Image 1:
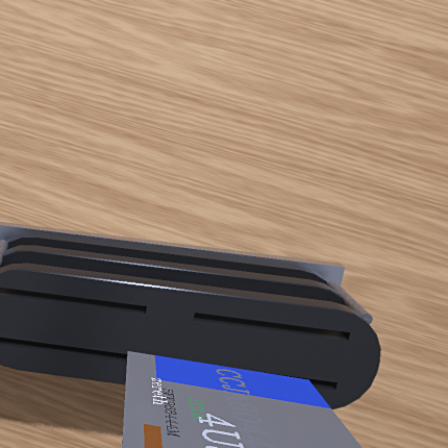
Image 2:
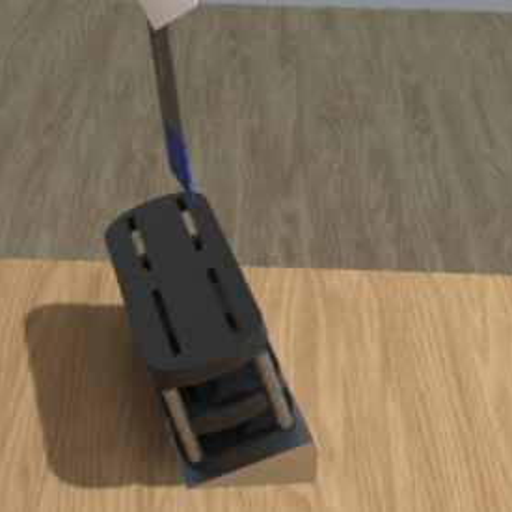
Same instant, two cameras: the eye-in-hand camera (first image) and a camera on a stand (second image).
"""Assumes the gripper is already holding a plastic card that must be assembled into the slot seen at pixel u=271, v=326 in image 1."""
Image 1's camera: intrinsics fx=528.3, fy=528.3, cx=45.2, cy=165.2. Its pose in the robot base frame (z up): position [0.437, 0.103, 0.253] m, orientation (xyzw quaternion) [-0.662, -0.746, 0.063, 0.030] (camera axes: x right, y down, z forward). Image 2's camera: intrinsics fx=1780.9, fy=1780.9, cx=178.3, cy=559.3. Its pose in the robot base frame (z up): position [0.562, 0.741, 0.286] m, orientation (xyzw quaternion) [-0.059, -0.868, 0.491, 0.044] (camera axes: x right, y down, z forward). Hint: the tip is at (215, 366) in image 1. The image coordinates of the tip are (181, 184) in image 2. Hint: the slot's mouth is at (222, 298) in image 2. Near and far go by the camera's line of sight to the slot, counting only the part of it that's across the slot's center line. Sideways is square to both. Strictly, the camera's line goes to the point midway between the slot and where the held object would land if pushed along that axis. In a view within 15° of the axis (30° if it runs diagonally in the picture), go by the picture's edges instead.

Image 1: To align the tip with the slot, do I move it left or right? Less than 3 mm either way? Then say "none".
Right
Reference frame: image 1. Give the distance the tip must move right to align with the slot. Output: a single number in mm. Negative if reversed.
22.5
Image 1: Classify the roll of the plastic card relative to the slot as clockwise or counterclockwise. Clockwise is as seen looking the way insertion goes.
Counterclockwise
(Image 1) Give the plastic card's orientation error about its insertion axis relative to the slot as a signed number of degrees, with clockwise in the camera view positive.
-2°
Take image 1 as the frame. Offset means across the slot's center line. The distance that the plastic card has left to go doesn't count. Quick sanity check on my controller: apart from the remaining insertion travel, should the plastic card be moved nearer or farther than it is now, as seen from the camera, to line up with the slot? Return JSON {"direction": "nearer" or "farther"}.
{"direction": "farther"}
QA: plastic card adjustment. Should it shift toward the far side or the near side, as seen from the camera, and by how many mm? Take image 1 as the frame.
Far side, 16.8 mm
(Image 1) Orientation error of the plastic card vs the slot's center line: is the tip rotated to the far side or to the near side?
Far side
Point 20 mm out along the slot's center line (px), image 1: (291, 357)
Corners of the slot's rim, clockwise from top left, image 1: (194, 312), (350, 332), (348, 340), (193, 320)
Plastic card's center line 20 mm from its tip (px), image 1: (225, 393)
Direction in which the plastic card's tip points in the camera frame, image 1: [0.17, 0.00, 0.98]
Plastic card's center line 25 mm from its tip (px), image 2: (170, 112)
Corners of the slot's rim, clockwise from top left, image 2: (205, 269), (213, 266), (241, 330), (232, 333)
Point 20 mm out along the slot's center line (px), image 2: (203, 247)
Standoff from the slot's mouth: 32.9 mm
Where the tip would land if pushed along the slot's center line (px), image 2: (211, 267)
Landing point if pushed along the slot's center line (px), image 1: (194, 313)
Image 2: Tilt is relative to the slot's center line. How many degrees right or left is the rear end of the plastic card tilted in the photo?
12° right.
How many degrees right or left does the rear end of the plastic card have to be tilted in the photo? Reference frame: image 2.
12° left.
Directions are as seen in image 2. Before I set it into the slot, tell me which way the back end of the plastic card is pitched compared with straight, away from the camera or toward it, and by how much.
Away from the camera by 7°
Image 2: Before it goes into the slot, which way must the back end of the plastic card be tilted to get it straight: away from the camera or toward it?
The back end must be tilted 7° toward the camera.
